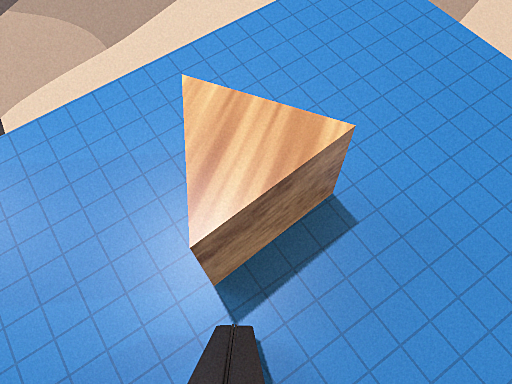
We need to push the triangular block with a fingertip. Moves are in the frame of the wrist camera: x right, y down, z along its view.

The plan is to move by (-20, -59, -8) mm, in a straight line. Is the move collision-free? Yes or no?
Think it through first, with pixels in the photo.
Path of the gripper's tip: (235, 330) to (157, 119)
Height above the table: 7 mm to 42 mm
After 18 mm, a finger hits the triangular block at (204, 270).
Answer: No
